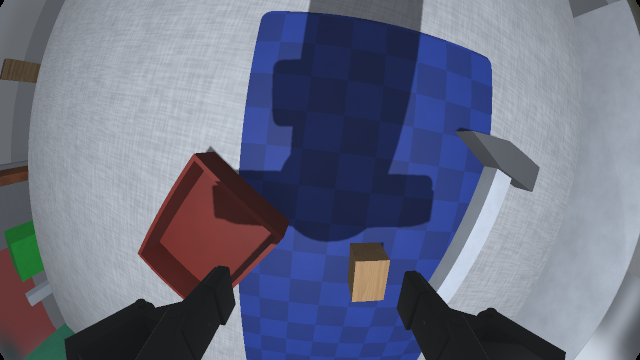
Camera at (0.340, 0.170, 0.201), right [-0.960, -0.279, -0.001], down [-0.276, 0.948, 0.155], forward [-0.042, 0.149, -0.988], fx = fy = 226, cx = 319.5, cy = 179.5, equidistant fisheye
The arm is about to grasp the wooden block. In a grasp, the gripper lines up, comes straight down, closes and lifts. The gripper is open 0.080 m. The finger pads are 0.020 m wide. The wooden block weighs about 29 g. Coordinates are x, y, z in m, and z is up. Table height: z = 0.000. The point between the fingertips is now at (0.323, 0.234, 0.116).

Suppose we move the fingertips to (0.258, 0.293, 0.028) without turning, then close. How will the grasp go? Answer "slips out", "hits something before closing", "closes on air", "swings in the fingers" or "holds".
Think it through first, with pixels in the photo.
Open fingertips: (324, 298) and (404, 295)
Their height above the table: 0.028 m
Way in: clear.
The fingers overlap it by 0.009 m from their tips.
Width at the pads: 0.029 m
Once gripped, the pads press on it head-on.
Weight: about 29 g
Center of mass: (366, 271), 0.020 m horizontally from the middle of where it's gripped
The pads can hold that.
Answer: holds
